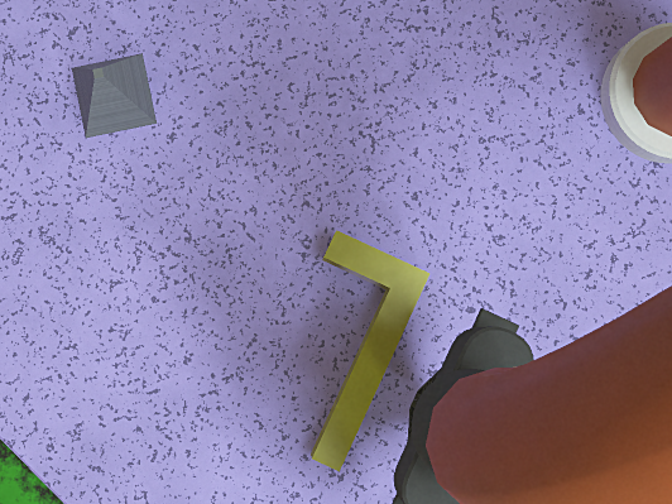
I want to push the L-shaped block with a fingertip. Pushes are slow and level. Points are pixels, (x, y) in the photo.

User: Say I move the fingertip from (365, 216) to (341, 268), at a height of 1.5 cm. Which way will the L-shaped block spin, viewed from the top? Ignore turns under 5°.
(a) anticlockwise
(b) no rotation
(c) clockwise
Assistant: a
